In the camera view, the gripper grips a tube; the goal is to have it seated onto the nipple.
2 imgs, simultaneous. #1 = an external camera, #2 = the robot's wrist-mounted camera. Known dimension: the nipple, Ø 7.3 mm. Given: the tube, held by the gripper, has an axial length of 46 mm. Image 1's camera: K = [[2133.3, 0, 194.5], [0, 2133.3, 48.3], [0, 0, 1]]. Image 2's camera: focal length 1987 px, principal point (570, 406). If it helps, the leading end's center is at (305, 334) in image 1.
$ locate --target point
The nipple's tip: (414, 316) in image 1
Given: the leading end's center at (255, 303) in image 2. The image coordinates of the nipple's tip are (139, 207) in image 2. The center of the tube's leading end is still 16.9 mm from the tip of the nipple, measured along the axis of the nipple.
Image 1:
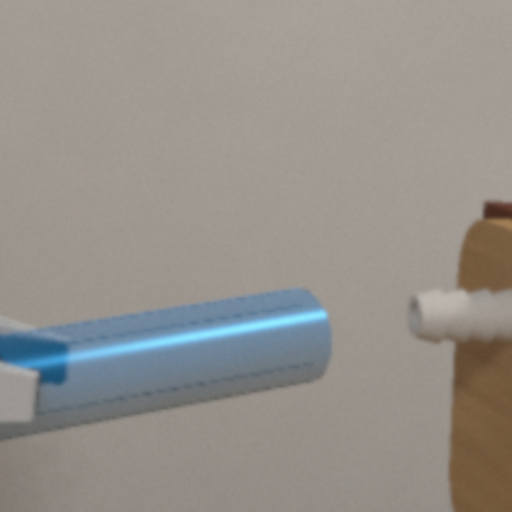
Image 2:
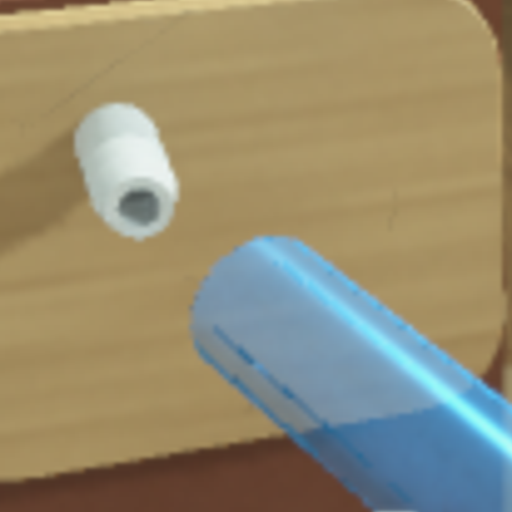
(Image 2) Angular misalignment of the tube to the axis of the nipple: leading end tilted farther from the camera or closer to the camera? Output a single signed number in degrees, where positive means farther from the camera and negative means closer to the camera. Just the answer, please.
-9
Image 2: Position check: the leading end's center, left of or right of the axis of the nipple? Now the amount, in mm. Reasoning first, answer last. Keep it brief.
Leading end at (255, 303), nipple at (139, 207)
Gap along the axis ≈ 16.9 mm
Pushed straight on, it lands at (215, 211)
Its miss has a component of 69.5 px right
Scale that way ≈ 11.9 px/mm
Offset = 69.5 / 11.9 = 5.8 mm
So: right, 5.8 mm
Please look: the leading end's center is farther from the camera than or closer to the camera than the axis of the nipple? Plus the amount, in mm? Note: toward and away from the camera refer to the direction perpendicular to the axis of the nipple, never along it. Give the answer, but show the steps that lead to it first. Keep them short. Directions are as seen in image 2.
Image 2: leading end at (255, 303), nipple at (139, 207)
Image 1: leading end at (305, 334), nipple at (414, 316)
Let g be the gap along the axis, d the offset away from image 2's camera, and s the offset to the right in image 2
s ≈ 5.8 mm
In image 2 it looks 9.9 mm out along the axis: 0.45 g + 0.89 d - 0.03 s = 9.9
In image 1 it looks 14.0 mm out along the axis: 0.95 g - 0.02 d - 0.32 s = 14.0
Solving: g = 16.8 mm, d = 2.8 mm
So: farther, 2.8 mm
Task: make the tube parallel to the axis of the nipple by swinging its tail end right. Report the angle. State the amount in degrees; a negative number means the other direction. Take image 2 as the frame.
-19
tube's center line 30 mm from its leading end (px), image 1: (105, 369)
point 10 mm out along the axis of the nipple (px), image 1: (342, 316)
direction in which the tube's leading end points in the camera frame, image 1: [0.83, -0.07, 0.55]
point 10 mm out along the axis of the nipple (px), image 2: (158, 261)
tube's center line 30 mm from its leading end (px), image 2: (487, 496)
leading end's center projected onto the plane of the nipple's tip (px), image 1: (429, 334)
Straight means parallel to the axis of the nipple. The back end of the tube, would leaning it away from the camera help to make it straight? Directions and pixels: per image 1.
Yes
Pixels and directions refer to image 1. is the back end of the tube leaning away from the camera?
no
